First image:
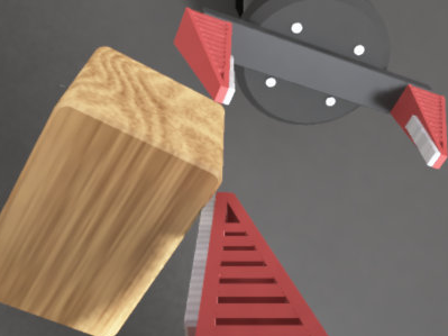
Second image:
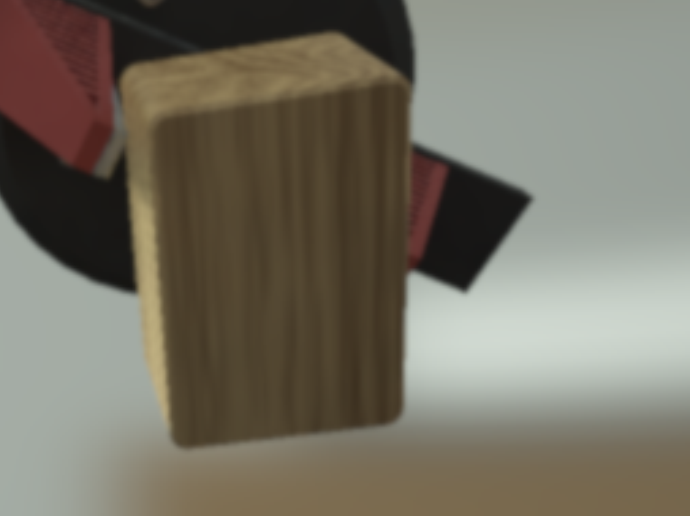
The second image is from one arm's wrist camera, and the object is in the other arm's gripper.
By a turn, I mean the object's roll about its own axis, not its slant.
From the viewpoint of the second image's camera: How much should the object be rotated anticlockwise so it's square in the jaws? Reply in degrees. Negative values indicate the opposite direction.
-31.5
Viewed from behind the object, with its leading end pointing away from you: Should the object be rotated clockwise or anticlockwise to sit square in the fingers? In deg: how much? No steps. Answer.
anticlockwise, 31.5°
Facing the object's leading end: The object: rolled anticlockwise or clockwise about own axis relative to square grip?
anticlockwise
